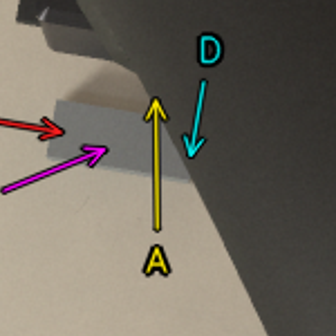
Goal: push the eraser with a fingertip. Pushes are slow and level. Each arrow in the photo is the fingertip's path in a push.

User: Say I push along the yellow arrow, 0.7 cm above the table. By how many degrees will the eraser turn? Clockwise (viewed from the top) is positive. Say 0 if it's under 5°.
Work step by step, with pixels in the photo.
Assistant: The push goes from (157, 229) to (155, 100).
In the photo, it goes mostly up.
The center of mass is at (123, 141).
The push's line passes right of the center of mass.
Pushing up, right of the center of mass, turns it counterclockwise.
Answer: -50
